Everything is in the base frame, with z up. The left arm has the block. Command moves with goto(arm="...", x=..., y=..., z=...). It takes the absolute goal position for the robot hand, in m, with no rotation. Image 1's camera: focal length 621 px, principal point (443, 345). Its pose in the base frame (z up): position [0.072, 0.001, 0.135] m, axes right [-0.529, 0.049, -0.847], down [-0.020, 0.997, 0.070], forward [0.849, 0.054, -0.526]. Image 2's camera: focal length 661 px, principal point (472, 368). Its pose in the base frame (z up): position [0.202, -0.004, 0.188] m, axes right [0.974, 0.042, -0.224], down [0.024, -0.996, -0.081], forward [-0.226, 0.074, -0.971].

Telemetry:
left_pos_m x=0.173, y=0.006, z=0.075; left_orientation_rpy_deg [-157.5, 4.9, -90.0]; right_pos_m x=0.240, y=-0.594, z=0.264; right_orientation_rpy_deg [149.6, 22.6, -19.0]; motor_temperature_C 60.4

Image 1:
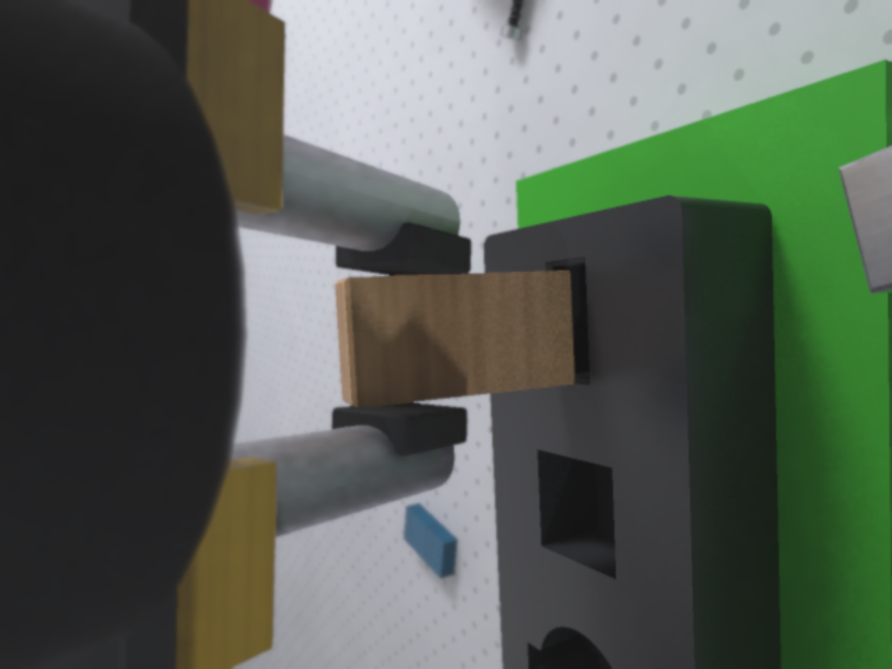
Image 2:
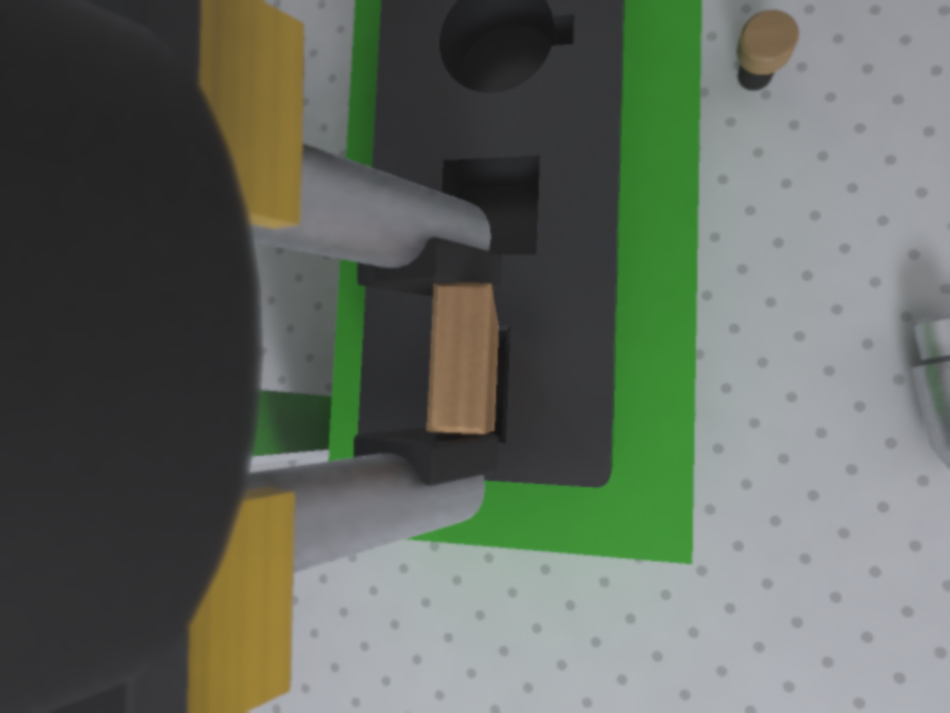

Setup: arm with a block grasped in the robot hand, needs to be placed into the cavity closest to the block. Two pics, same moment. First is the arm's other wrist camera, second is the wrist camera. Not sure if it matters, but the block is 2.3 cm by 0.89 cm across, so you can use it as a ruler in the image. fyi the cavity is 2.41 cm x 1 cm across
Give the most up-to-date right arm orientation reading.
[149.6, 22.6, -19.0]
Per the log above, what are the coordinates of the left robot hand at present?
x=0.173, y=0.006, z=0.075
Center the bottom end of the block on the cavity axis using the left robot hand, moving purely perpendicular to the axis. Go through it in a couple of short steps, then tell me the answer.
Now at x=0.173, y=0.006, z=0.075
Move by x=0.001, y=-0.001, z=0.000
x: 0.173 + 0.001 = 0.174
y: 0.006 - 0.001 = 0.005
z: 0.075 + 0.000 = 0.075
Final answer: goto(arm="left", x=0.174, y=0.005, z=0.075)
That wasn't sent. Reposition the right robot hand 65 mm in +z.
goto(arm="right", x=0.240, y=-0.594, z=0.329)
